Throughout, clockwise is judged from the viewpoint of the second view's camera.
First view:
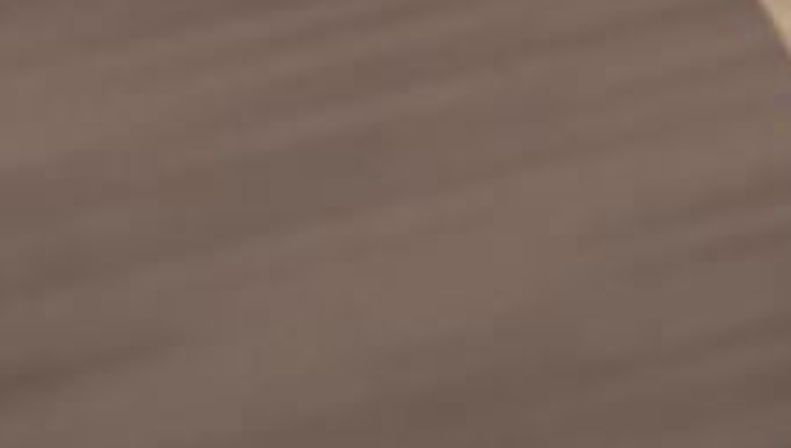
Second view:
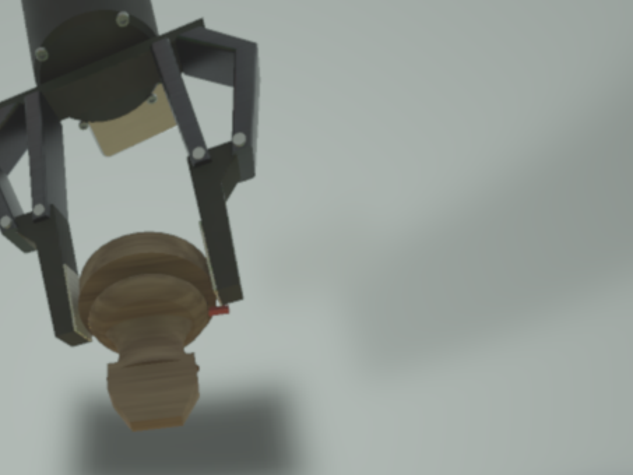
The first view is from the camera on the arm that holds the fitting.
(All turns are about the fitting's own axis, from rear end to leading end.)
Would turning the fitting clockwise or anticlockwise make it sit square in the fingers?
anticlockwise

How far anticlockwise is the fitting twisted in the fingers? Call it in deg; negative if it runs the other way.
-11

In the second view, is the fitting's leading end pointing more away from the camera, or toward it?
toward
